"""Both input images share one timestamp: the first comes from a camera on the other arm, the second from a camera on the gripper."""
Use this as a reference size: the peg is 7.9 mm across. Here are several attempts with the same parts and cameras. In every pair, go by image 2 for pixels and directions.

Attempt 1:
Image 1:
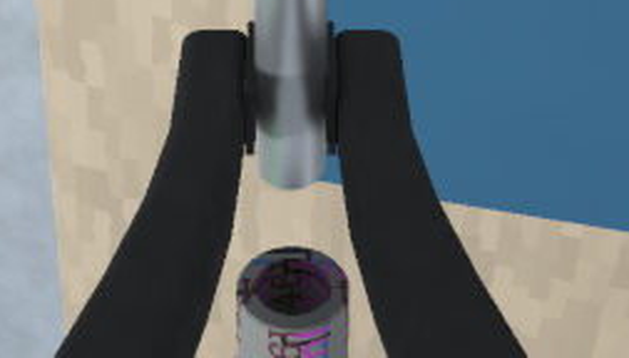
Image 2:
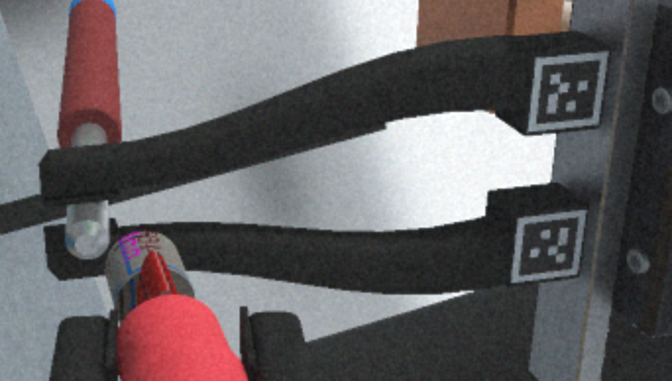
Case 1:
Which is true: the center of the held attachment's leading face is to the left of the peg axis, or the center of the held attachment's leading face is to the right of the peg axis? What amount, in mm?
9.4 mm right
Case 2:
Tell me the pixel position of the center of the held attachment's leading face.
(142, 264)

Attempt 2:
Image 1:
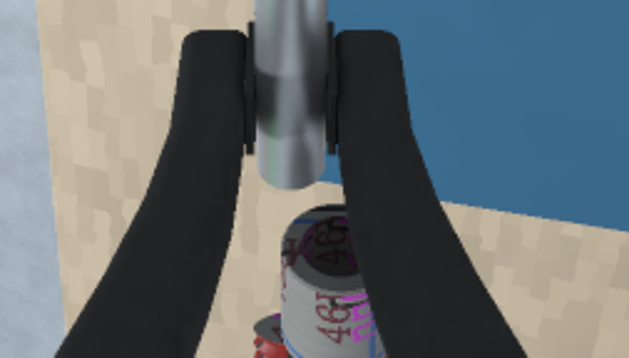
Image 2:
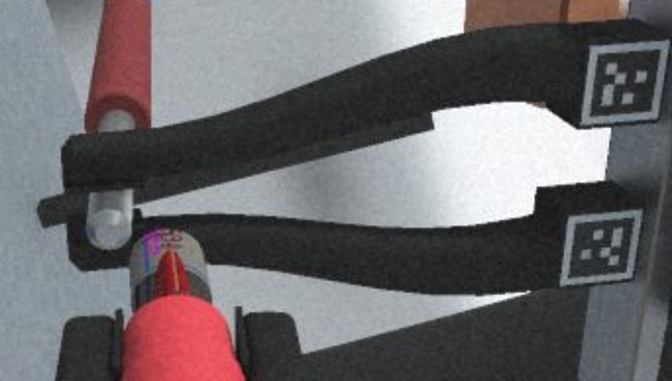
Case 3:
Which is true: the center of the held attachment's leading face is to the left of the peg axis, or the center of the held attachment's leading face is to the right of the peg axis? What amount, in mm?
10.0 mm right
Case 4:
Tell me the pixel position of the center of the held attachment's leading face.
(166, 261)

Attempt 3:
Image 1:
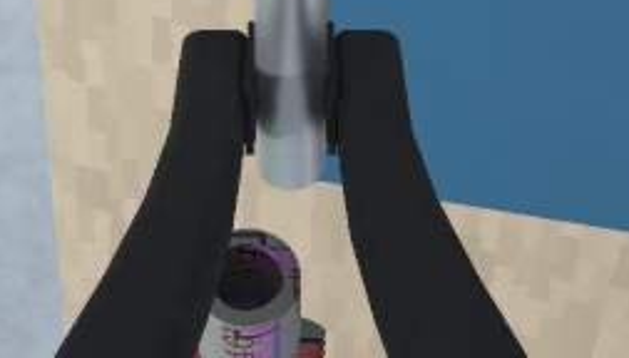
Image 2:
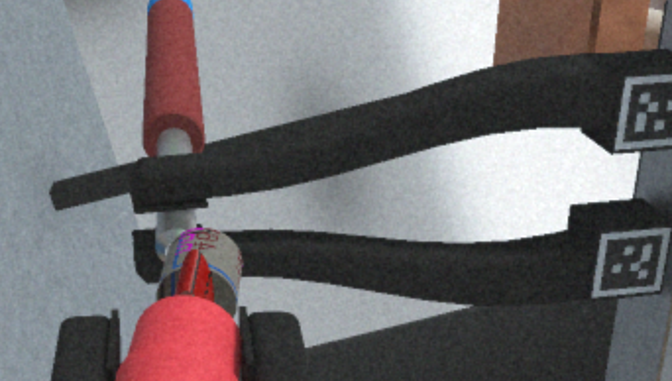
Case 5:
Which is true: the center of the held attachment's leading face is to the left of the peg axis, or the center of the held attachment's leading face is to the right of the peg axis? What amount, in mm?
4.8 mm right
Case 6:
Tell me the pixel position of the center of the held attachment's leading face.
(204, 260)

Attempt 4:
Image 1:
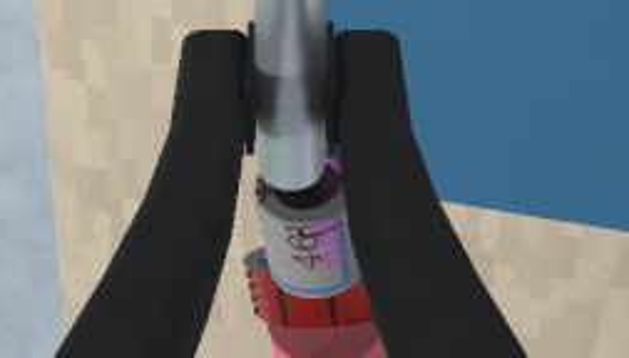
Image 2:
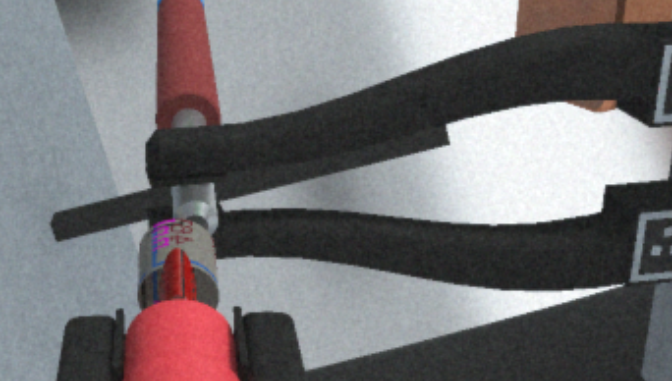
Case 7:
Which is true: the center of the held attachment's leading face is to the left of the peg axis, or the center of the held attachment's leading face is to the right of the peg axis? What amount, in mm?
3.4 mm left
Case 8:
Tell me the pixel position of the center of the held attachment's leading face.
(177, 249)

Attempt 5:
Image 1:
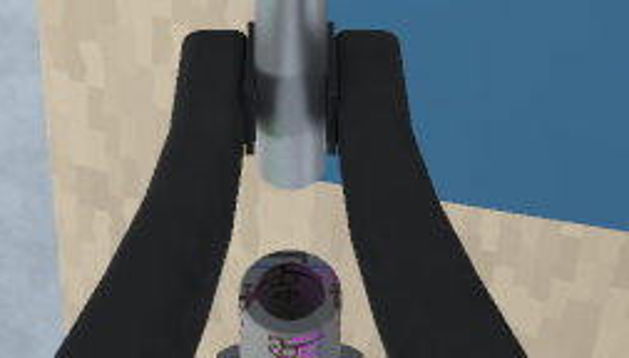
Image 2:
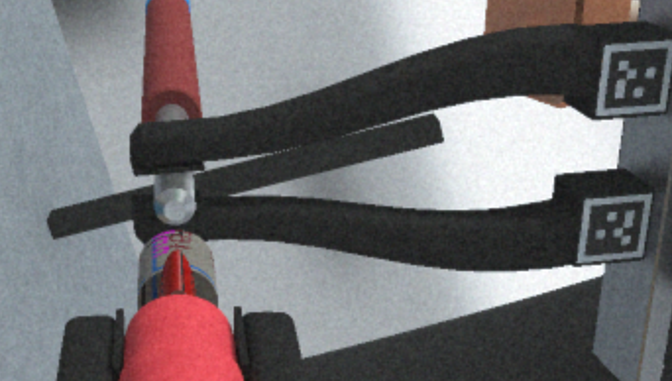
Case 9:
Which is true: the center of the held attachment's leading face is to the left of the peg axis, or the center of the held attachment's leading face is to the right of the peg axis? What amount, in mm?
0.1 mm left
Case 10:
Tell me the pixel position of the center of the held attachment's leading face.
(176, 263)
